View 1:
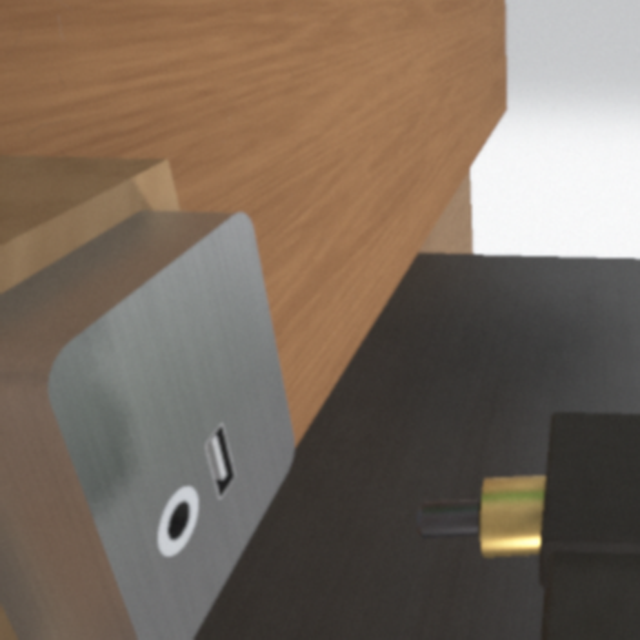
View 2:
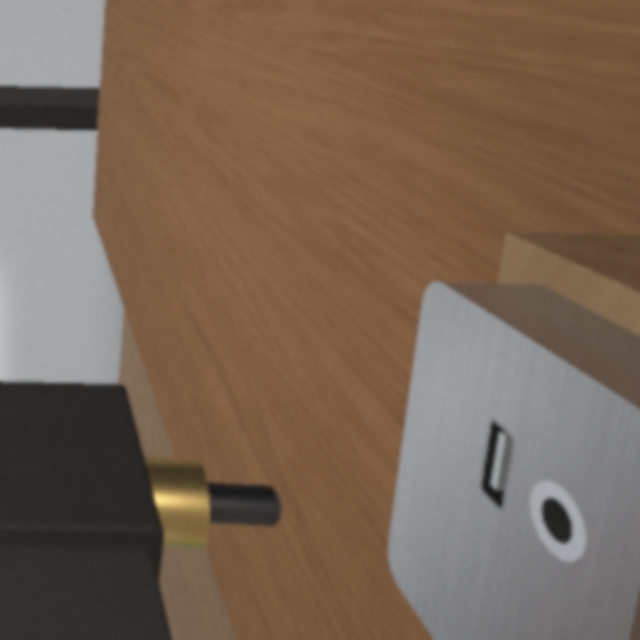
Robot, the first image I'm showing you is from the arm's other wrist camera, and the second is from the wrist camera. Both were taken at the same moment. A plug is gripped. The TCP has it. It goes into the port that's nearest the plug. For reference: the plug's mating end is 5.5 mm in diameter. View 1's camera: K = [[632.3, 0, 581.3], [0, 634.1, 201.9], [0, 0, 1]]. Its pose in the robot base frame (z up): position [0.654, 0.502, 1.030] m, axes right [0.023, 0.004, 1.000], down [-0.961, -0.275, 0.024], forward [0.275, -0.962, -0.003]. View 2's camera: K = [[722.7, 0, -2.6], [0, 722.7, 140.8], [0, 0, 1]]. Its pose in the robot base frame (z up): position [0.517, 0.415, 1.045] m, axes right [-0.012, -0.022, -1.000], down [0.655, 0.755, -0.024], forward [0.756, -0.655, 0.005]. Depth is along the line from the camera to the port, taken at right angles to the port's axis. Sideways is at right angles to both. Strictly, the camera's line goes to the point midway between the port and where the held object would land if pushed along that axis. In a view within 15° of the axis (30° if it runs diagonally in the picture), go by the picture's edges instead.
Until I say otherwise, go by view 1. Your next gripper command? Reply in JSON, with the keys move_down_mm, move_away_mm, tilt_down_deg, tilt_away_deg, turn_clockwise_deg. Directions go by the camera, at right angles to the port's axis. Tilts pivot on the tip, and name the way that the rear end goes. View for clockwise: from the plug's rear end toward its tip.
{"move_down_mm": 1.0, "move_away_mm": -1.0, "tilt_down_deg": 4, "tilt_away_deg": -1, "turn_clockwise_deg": 0}
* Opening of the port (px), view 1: (178, 520)
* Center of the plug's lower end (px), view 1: (419, 519)
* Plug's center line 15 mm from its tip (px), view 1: (508, 515)
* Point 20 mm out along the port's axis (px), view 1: (298, 523)
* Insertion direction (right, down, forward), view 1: [-1.00, -0.02, 0.00]
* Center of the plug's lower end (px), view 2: (277, 505)
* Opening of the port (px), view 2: (556, 520)
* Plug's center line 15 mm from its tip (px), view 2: (173, 500)
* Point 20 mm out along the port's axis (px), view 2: (418, 516)
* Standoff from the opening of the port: 39.8 mm
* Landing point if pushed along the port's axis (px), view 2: (550, 513)
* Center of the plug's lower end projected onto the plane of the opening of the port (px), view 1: (183, 514)
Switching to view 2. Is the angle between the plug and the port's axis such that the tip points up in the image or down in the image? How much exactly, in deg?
Down, 1 degree
